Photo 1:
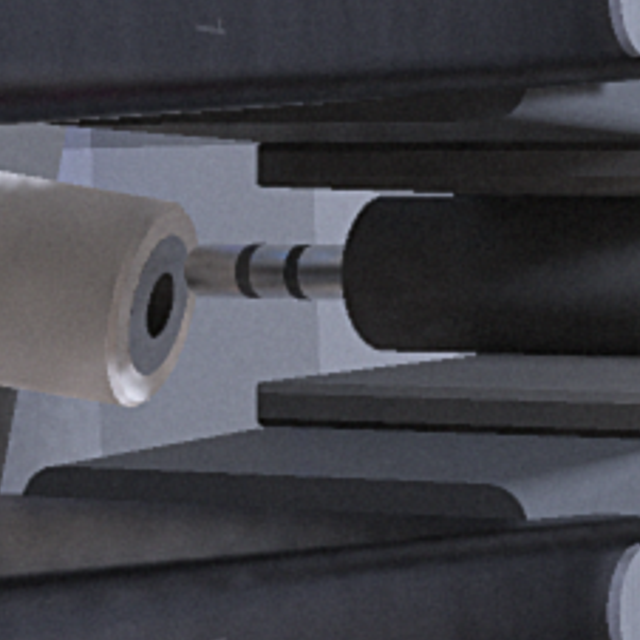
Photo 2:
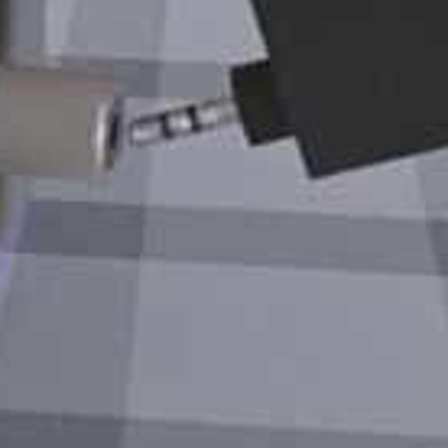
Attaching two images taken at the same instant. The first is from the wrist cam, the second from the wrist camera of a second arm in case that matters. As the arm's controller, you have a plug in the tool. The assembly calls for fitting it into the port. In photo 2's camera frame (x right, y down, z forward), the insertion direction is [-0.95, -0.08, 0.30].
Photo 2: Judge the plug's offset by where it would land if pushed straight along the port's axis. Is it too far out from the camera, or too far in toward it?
Too far out from the camera, 2.7 mm.
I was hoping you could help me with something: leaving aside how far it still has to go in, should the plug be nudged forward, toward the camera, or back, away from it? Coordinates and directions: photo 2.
forward
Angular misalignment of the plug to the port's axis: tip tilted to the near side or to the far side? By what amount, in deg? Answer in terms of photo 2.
near side, 0.8°
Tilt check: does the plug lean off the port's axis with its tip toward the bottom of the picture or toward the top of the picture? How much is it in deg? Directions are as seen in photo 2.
down, 21.1°
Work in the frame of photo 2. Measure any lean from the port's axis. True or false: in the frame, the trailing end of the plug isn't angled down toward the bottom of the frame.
True
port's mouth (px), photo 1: [159, 304]
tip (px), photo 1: [196, 270]
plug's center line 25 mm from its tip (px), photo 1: [547, 274]
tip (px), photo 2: [130, 135]
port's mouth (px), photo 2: [113, 132]
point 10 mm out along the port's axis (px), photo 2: [195, 143]
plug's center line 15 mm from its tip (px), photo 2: [250, 104]
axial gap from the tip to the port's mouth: 1.4 mm
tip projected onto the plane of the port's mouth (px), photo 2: [118, 133]
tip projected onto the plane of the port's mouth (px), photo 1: [173, 266]
